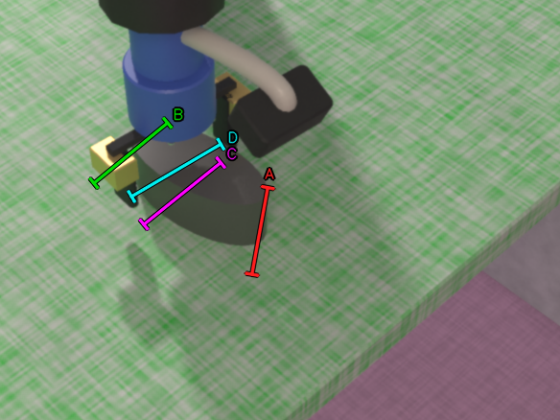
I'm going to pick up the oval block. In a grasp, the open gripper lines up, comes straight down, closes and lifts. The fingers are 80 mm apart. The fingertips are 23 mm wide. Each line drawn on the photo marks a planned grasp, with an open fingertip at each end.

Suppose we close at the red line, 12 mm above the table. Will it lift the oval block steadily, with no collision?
No
